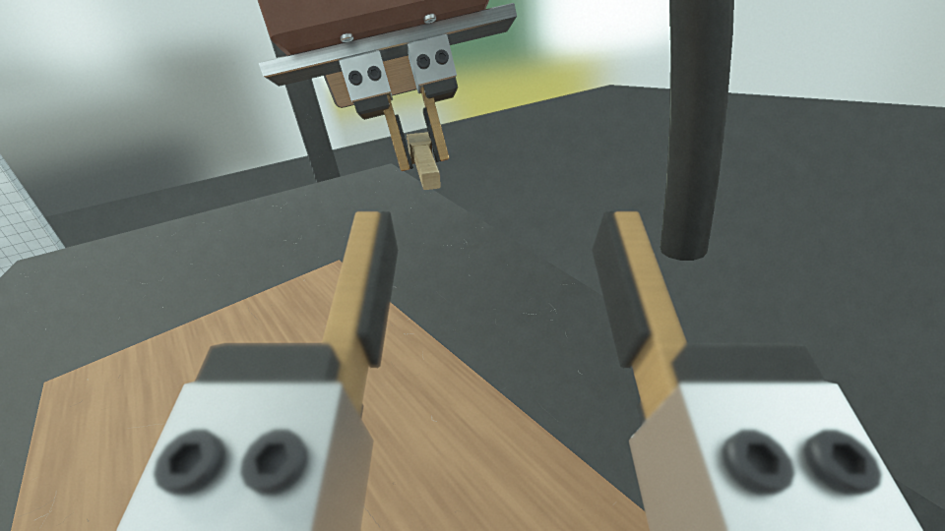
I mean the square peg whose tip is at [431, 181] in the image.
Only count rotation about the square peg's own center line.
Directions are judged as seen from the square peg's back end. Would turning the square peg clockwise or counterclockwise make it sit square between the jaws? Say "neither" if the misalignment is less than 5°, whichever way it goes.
Clockwise

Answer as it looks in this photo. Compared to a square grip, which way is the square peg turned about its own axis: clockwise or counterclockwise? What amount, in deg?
Clockwise, 9°
